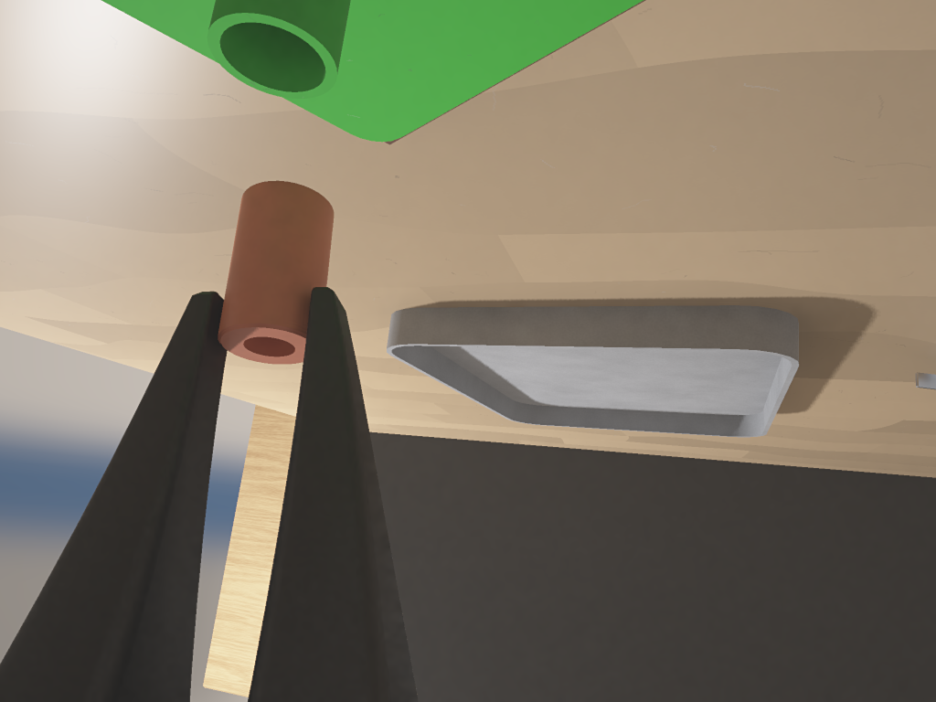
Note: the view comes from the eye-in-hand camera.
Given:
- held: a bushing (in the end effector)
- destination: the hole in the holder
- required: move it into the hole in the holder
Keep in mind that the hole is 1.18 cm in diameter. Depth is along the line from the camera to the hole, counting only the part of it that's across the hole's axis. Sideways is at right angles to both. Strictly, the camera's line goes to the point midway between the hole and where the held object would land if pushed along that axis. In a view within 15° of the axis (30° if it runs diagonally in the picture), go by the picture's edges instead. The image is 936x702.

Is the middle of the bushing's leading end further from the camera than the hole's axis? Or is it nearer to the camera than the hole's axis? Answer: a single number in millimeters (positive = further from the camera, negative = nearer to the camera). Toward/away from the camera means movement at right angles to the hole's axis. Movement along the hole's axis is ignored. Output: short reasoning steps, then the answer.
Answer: Tip at [288, 209], hole at [273, 59]
Gap along the axis ≈ 13.8 mm
Pushed straight in, it lands at [306, 112]
Its miss has a component of 40.2 px further from the camera
Scale that way ≈ 4.57 px/mm
Offset = 40.2 / 4.57 = 8.8 mm
=> 8.8
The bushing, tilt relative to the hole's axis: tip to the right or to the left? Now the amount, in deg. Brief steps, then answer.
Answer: Tip at [288, 209]
10 mm back along its center line: [278, 278]
If it were straight, that would be at [274, 284]
The difference has a component of 3.0 px to the right
At about 8.68 px/mm, that's 3.0 / 8.68 = 0.3 mm
Its back end leans asin(0.3 / 10) = 2° that way, so its tip points to the left
=> 2 degrees left
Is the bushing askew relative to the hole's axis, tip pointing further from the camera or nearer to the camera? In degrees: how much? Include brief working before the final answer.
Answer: If it were straight, the bushing would be seen about 67° from end-on
It's seen about 56° from end-on
Its back end leans 67 - 56 = 11° nearer to the camera, so its tip points further from the camera
=> 11 degrees further
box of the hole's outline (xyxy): [219, 22, 325, 92]
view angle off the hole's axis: 56 degrees
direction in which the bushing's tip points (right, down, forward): [0.00, -0.92, 0.39]
